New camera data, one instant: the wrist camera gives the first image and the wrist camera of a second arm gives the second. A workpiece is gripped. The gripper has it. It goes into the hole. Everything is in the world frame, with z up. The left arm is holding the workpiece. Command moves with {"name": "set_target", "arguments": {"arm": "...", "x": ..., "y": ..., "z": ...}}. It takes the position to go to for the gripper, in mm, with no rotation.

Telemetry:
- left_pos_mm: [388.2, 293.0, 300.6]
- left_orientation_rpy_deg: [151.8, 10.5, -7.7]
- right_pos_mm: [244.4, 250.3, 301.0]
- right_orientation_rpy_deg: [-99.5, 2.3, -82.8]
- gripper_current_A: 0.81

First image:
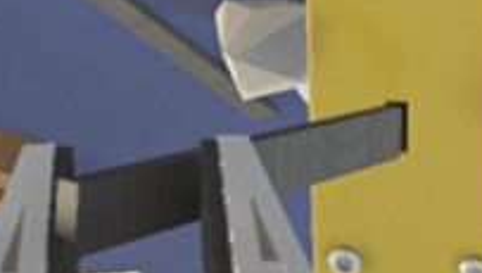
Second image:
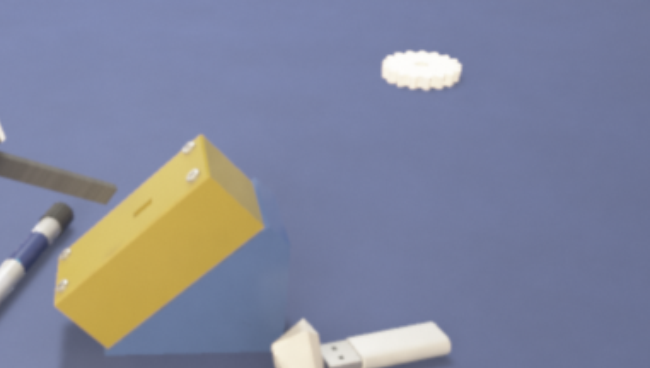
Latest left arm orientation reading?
[151.8, 10.5, -7.7]
